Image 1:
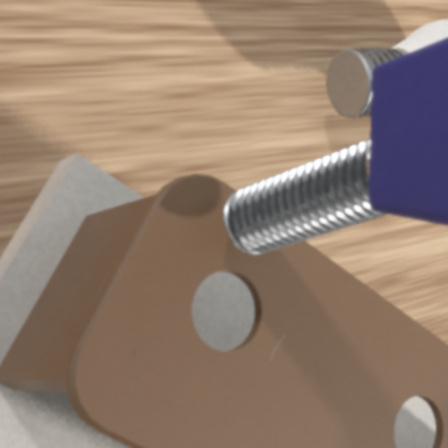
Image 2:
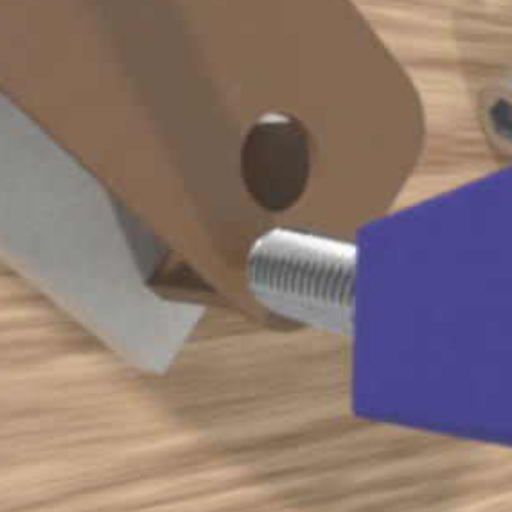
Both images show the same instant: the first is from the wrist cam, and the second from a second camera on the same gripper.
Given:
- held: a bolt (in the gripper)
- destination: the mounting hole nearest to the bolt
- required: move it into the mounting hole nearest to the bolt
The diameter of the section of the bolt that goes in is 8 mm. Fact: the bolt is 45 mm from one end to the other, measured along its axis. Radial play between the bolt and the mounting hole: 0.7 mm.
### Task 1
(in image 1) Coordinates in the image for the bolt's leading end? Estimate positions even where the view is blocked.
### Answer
x=249, y=221
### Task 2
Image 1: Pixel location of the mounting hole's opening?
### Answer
x=228, y=310
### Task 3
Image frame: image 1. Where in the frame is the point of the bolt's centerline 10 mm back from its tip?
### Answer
x=308, y=201
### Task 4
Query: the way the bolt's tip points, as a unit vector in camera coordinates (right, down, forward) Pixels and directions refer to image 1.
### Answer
[-0.75, 0.23, 0.62]
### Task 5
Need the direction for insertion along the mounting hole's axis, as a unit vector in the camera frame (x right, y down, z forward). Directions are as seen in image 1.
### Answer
[-0.68, 0.14, 0.72]
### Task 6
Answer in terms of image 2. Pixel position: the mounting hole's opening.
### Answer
x=281, y=163
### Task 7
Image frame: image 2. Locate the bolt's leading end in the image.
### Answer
x=282, y=269
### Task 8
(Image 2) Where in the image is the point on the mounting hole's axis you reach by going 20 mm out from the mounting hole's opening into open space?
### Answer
x=427, y=160
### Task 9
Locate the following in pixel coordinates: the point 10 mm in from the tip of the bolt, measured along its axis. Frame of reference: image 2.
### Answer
x=339, y=285
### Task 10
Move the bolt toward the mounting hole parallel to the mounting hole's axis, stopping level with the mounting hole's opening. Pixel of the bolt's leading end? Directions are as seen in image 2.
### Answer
x=259, y=267
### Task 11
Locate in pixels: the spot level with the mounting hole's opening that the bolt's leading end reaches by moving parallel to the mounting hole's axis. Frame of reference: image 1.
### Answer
x=232, y=225
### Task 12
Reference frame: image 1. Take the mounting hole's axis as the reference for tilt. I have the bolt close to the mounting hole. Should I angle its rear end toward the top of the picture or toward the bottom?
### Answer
Bottom
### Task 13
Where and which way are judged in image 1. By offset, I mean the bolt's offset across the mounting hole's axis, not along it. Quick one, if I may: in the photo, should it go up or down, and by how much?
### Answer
Down, 10 mm
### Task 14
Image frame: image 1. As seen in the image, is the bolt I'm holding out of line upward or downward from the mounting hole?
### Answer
upward
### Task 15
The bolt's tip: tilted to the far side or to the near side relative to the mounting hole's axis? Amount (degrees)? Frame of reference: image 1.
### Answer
7 degrees to the near side
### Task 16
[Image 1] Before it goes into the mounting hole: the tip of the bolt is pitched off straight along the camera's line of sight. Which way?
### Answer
Toward the lens
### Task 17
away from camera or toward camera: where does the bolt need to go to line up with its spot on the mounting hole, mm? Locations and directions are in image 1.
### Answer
toward camera, 2 mm
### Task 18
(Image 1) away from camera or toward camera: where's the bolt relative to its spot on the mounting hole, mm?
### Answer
away from camera, 2 mm
